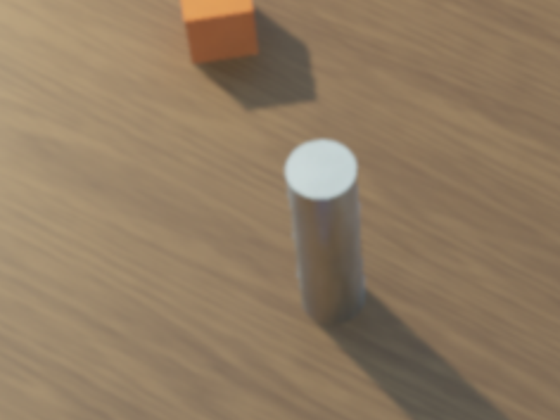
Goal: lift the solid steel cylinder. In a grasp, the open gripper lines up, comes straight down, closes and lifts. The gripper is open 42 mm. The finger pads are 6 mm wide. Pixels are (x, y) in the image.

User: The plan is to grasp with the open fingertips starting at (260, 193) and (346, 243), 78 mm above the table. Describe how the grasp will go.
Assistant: It slips out as the fingers close.
